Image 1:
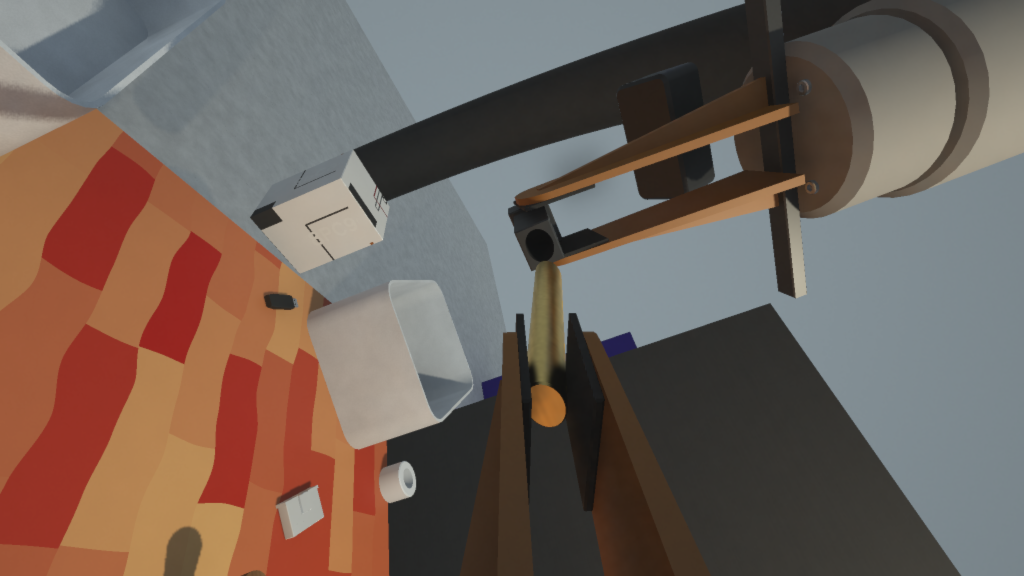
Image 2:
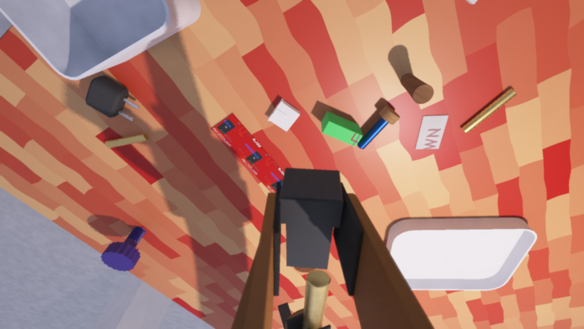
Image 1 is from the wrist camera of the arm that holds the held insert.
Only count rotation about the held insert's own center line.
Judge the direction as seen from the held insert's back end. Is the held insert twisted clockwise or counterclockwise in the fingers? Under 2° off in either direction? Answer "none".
Counterclockwise
